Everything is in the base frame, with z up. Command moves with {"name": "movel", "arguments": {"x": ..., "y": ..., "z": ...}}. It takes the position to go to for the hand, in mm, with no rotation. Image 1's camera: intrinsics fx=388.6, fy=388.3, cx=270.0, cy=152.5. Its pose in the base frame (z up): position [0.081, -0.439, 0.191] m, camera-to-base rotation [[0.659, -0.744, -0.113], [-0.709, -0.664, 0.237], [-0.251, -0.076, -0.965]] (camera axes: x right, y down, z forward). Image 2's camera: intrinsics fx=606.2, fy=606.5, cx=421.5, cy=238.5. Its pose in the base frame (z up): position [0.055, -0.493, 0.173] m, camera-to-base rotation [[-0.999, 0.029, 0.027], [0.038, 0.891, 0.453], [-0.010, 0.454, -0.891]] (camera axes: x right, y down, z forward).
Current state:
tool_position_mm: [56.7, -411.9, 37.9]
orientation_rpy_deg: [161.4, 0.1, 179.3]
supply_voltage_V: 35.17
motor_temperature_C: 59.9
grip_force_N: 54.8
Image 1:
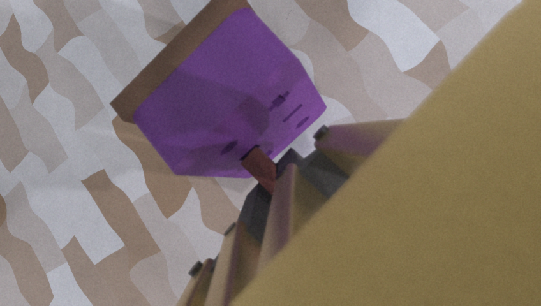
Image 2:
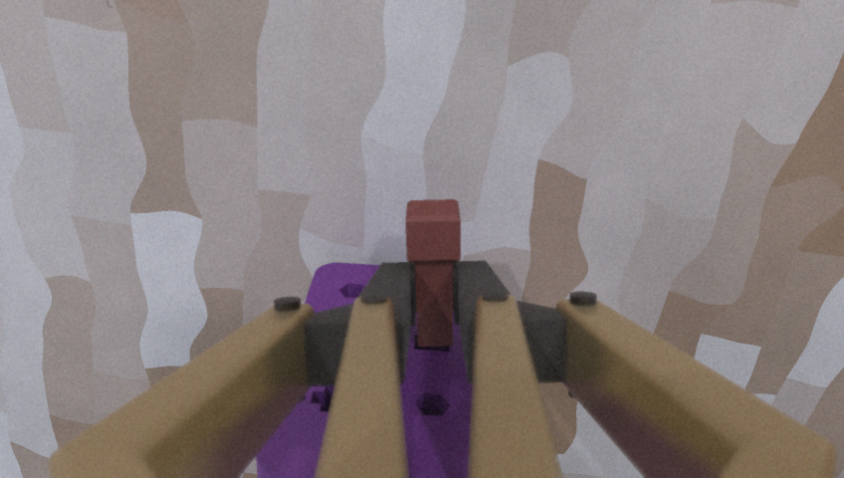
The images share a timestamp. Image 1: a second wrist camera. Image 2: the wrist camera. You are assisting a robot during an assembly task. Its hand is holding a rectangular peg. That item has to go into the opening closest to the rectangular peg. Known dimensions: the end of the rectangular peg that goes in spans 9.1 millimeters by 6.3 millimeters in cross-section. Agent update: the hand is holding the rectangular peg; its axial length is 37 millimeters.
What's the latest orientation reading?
[161.4, 0.1, 179.3]
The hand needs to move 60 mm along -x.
{"name": "movel", "arguments": {"x": -3.3, "y": -411.9, "z": 37.9}}
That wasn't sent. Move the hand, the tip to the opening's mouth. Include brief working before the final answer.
Now at [56.7, -411.9, 37.9]
Move by [0.9, 0.6, 0.4]
x: 56.7 + 0.9 = 57.6
y: -411.9 + 0.6 = -411.3
z: 37.9 + 0.4 = 38.3
Answer: {"name": "movel", "arguments": {"x": 57.6, "y": -411.3, "z": 38.3}}
